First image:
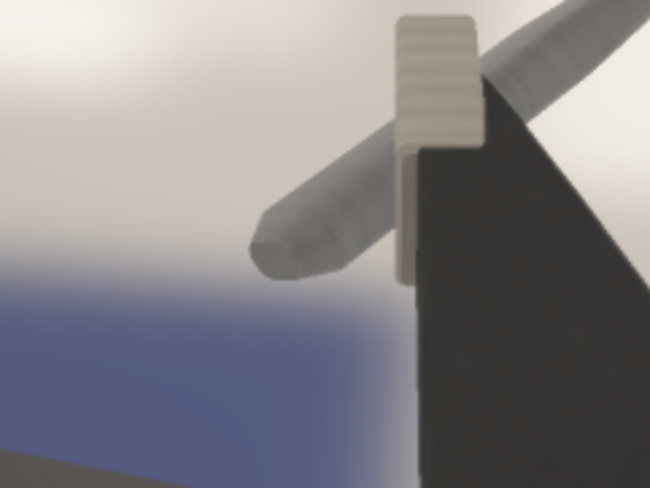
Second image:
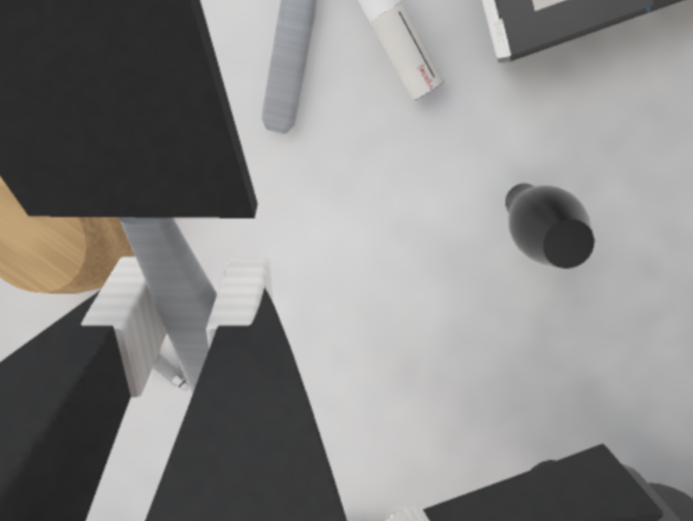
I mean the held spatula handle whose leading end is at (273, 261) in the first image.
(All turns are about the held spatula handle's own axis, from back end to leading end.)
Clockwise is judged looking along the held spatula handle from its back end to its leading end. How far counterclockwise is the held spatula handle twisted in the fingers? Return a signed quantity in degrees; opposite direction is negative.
-4
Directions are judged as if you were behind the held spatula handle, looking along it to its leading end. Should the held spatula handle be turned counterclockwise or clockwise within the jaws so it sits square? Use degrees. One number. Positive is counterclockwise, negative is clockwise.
4
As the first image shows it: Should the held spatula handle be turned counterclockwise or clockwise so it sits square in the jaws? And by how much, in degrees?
4° clockwise
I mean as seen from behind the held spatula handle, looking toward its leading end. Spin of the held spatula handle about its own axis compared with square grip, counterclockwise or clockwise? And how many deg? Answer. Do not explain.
4° clockwise
